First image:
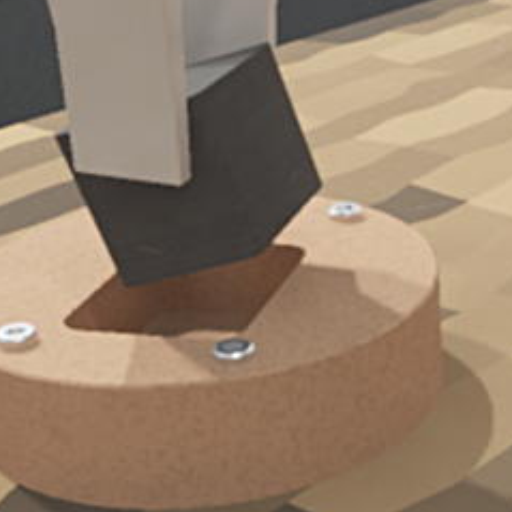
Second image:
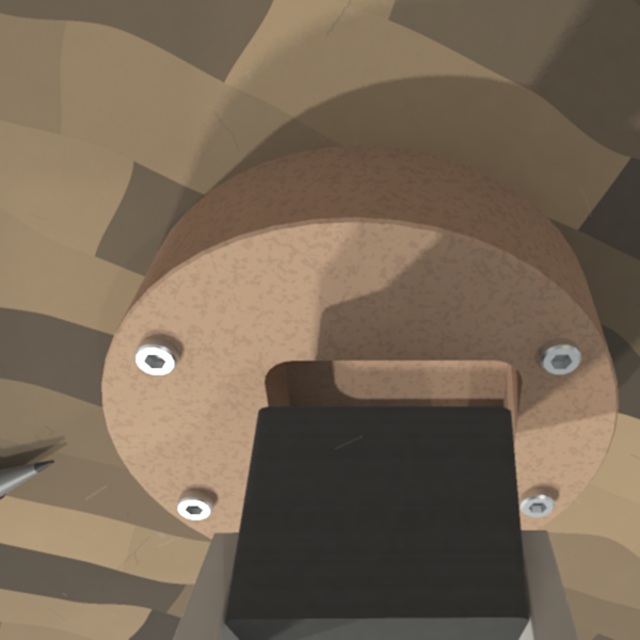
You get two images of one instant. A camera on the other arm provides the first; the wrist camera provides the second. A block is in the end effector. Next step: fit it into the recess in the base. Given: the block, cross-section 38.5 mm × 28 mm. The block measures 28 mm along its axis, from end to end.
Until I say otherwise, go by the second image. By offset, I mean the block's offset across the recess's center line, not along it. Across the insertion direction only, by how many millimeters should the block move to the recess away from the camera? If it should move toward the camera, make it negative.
+8.3 mm
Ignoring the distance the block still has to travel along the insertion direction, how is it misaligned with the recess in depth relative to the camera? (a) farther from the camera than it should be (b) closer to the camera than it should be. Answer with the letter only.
b
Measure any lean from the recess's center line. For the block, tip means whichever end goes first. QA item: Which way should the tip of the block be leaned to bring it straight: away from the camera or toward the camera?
The tip should be leaned 17° away from the camera.
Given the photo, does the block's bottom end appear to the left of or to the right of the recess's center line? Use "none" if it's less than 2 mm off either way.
none
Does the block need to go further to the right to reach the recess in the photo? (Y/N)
Y
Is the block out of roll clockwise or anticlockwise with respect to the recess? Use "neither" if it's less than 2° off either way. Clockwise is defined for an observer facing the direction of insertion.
neither
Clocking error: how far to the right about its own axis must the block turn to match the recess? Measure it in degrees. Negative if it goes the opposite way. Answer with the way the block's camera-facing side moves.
0
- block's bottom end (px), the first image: [228, 233]
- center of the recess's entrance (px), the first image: [191, 284]
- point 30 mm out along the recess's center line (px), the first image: [169, 129]
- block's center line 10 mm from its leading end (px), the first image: [207, 183]
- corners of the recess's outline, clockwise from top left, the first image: [51, 329], [154, 236], [313, 245], [236, 341]
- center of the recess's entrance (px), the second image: [394, 429]
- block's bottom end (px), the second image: [387, 444]
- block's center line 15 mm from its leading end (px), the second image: [384, 540]
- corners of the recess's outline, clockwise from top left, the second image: [261, 360], [524, 360], [509, 487], [280, 489]
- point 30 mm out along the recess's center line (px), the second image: [389, 588]
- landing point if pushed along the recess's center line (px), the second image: [389, 397]
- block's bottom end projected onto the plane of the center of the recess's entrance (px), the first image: [234, 285]
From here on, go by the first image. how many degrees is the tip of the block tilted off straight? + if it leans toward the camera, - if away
+7°
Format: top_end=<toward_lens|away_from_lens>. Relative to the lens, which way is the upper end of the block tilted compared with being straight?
top_end=away_from_lens
